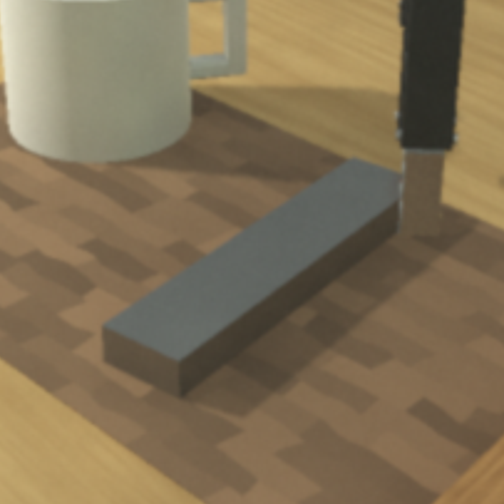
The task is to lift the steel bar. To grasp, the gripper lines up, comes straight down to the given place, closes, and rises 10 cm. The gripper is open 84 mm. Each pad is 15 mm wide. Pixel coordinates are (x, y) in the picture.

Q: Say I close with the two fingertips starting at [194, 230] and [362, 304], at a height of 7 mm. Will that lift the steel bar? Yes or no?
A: Yes
